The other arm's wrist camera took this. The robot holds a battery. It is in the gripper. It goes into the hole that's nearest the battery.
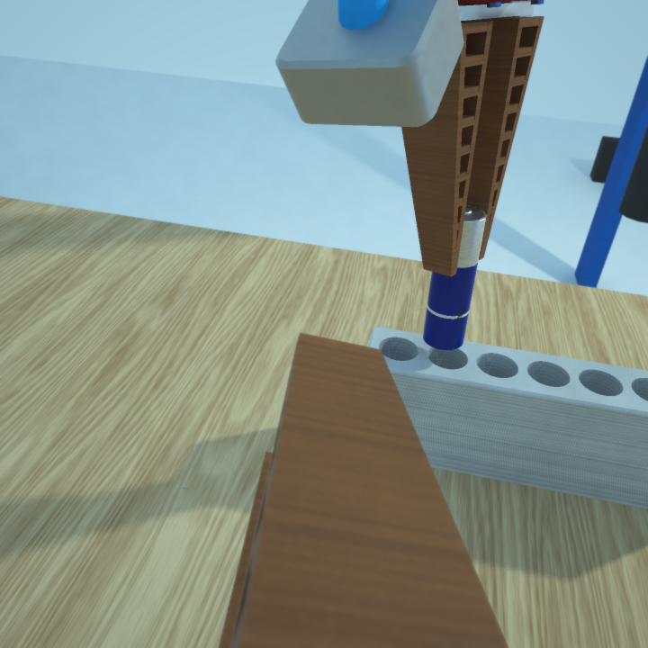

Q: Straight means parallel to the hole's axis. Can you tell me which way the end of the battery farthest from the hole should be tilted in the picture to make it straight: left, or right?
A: Right
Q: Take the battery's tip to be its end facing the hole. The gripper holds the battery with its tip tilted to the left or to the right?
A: The tip is tilted to the right.
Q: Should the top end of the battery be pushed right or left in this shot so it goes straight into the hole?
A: Right.
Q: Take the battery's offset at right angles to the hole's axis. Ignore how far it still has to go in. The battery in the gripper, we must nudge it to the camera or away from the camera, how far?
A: To the camera, 2 mm.
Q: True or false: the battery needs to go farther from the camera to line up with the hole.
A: False
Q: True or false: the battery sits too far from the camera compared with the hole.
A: True
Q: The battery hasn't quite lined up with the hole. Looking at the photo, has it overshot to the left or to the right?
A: It has overshot to the left.
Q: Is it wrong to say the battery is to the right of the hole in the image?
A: Yes
